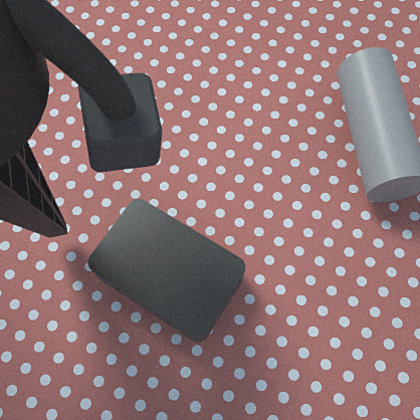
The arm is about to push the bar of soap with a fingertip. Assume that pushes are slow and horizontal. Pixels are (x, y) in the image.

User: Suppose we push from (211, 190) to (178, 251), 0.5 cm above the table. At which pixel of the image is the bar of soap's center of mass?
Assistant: (168, 269)

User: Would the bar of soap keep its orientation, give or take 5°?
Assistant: Yes.
